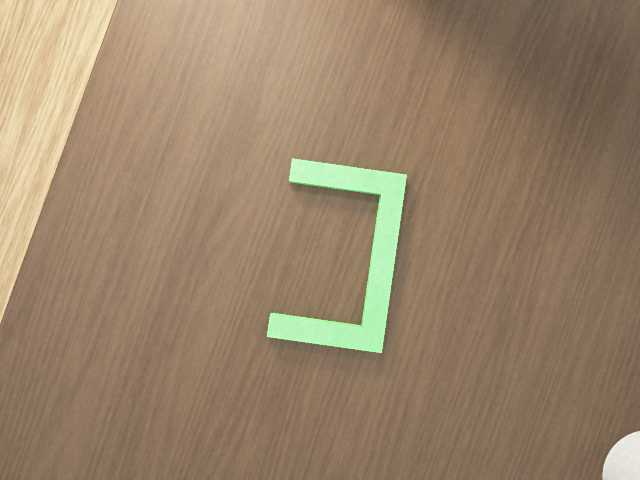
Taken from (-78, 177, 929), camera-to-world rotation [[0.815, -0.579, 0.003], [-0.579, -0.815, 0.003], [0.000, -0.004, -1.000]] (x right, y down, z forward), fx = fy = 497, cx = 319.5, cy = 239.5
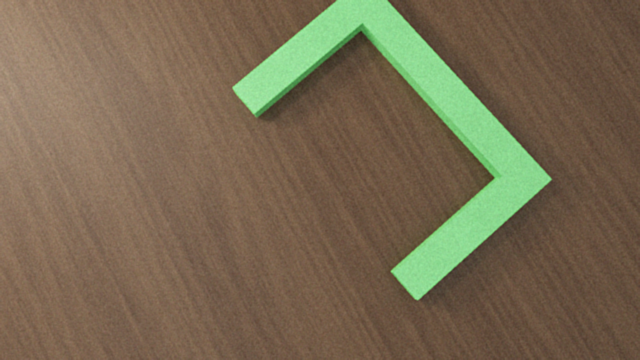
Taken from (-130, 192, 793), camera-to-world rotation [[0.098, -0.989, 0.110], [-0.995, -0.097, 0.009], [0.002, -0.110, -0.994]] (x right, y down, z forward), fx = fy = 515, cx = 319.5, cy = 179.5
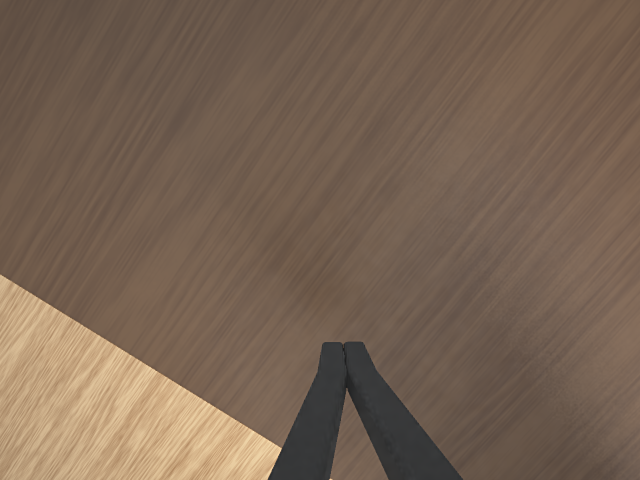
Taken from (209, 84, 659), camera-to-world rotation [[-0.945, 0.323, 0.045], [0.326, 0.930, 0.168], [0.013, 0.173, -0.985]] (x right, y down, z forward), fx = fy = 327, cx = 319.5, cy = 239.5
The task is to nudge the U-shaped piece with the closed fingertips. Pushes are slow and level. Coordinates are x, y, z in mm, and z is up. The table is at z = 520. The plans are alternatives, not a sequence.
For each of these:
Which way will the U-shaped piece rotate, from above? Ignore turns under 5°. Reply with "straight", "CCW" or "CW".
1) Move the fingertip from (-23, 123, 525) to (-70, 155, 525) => straight
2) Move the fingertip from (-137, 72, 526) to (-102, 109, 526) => straight
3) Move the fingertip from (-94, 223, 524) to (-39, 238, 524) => CW
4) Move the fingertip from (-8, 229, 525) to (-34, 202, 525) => straight
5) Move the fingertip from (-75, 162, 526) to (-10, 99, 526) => straight
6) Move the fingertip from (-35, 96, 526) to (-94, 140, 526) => CW
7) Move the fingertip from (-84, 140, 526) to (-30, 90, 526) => CCW
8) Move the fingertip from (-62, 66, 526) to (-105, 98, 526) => CW
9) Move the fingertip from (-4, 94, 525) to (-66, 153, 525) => straight
